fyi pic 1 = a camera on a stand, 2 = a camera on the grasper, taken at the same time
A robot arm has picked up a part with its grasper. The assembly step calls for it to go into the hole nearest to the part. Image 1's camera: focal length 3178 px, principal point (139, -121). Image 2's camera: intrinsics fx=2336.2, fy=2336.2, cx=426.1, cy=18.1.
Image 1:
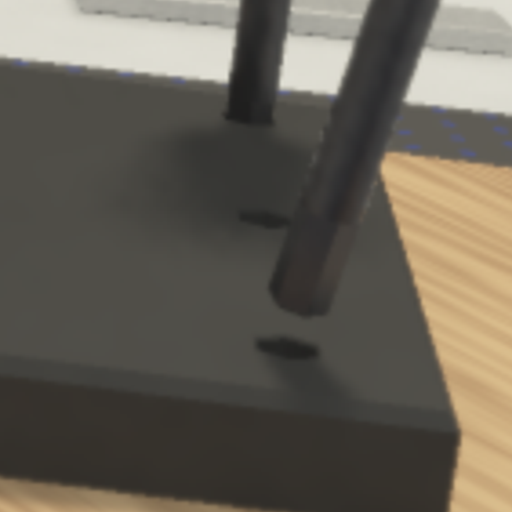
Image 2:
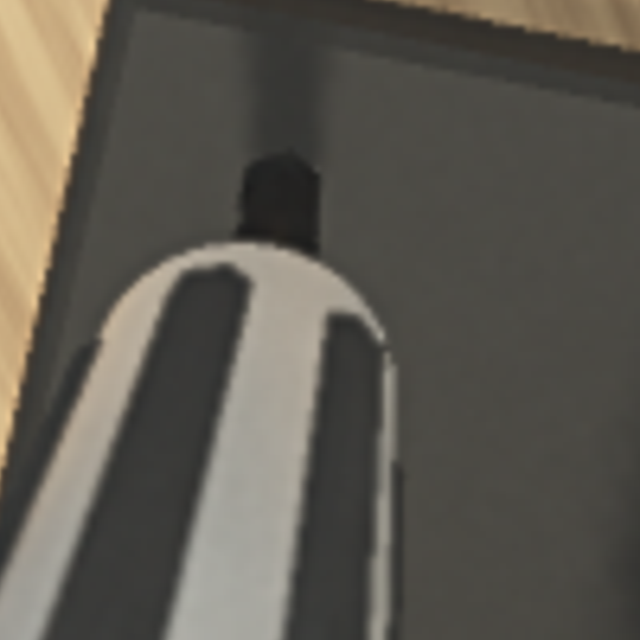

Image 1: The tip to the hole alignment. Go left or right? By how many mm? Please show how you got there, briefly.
Tip at (296, 304), hole at (287, 346)
Gap along the axis ≈ 4.4 mm
Pushed straight in, it lands at (289, 349)
Its miss has a component of 2.8 px right
Scale that way ≈ 10.74 px/mm
Offset = 2.8 / 10.74 = 0.3 mm
Answer: Left, 0.3 mm
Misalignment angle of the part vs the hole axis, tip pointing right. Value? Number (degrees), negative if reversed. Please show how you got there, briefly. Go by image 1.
Tip at (296, 304)
20 mm back along its center line: (365, 111)
If it were straight, that would be at (327, 97)
The difference has a component of 39.1 px right
At about 10.95 px/mm, that's 39.1 / 10.95 = 3.6 mm
Its back end leans asin(3.6 / 20) = 10° that way, so its tip points left
Answer: -10
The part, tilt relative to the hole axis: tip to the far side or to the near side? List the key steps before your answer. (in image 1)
If it were straight, the part would be seen about 73° from end-on
It's seen about 69° from end-on
Its back end leans 73 - 69 = 4° to the near side, so its tip points to the far side
Answer: Far side
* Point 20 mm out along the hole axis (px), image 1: (318, 141)
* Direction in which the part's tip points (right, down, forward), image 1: [-0.30, 0.92, 0.26]
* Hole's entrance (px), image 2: (280, 193)
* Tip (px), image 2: (284, 207)
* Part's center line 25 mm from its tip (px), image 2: (260, 310)
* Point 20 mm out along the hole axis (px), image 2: (304, 304)
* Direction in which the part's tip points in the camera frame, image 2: [0.00, -0.18, 0.98]
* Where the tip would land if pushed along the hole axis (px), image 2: (279, 185)
